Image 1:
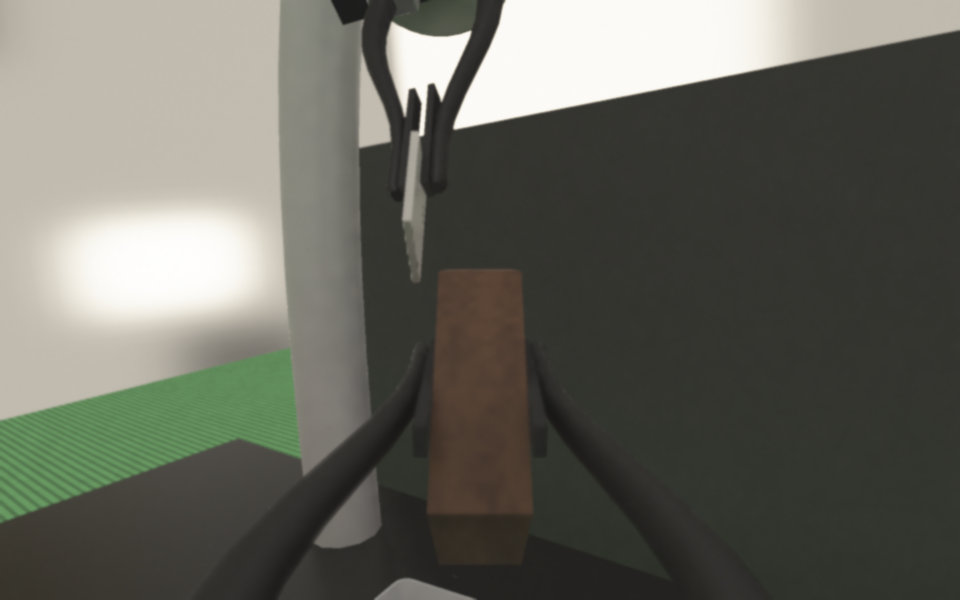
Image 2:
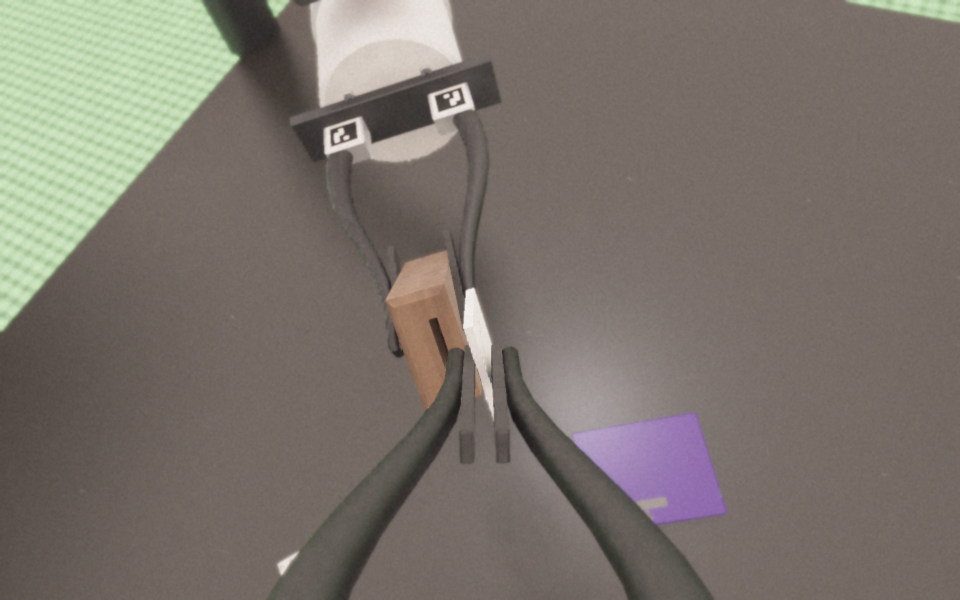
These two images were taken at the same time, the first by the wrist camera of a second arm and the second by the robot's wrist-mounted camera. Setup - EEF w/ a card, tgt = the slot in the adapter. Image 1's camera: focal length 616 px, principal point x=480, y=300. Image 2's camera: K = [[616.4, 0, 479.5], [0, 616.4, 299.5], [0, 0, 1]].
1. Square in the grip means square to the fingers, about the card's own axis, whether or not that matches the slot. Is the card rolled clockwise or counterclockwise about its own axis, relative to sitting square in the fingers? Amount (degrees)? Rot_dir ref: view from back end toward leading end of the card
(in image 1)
Counterclockwise, 16°
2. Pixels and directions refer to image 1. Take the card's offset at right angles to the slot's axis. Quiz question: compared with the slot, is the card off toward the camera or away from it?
Toward it
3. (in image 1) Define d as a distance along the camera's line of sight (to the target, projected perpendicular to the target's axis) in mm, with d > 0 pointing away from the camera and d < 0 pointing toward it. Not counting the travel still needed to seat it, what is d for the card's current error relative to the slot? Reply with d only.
-7.5
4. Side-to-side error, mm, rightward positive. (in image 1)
-14.8 mm
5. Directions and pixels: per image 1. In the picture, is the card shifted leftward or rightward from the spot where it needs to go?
It's shifted leftward.
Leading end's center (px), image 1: x=411, y=253
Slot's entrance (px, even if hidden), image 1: x=468, y=315
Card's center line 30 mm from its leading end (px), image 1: x=418, y=170
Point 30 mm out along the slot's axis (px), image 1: x=469, y=225
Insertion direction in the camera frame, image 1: [0.00, 0.81, -0.58]
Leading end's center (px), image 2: x=483, y=330
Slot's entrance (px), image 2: x=445, y=356
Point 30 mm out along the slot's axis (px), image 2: x=439, y=399
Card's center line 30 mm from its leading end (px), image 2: x=484, y=373
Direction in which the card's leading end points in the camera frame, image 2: [0.00, -0.27, 0.96]
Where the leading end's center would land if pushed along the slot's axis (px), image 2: x=482, y=316
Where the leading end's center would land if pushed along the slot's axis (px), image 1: x=408, y=295
